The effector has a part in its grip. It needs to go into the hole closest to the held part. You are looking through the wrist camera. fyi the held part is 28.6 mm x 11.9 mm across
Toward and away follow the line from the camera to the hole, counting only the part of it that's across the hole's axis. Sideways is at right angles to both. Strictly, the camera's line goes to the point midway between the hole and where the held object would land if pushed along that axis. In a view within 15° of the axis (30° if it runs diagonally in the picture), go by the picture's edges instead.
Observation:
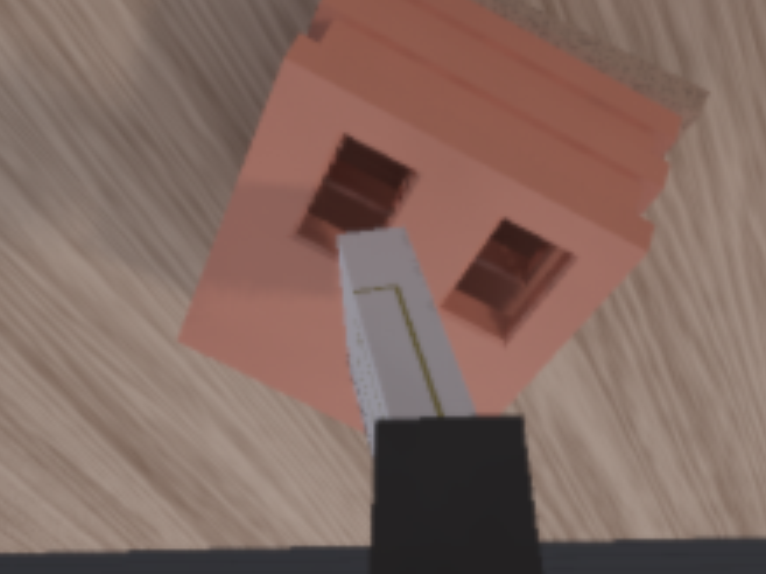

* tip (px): [375, 299]
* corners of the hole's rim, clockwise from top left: [342, 136], [415, 175], [360, 271], [294, 237]
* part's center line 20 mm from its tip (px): [395, 362]
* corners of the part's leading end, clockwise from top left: [337, 234], [404, 226], [411, 358], [349, 367]
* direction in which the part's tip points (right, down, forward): [-0.22, -0.55, 0.81]
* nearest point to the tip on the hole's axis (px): [320, 269]
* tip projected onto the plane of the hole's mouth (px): [403, 236]
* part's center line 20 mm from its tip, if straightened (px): [338, 383]

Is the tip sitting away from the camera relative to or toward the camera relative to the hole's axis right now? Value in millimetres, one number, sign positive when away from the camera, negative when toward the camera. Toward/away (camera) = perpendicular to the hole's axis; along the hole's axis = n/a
0.9

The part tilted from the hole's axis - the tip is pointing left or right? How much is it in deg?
21 degrees left

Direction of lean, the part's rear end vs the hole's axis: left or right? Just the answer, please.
right

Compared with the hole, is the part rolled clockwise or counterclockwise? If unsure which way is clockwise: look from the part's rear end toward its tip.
counterclockwise

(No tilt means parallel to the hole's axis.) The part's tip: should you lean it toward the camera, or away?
toward

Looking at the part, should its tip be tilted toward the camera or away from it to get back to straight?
toward

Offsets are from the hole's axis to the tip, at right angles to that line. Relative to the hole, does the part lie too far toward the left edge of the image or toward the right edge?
It lies too far toward the right edge.

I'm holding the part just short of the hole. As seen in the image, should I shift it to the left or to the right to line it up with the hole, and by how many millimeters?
To the left, 11.2 mm
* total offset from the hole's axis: 11.2 mm
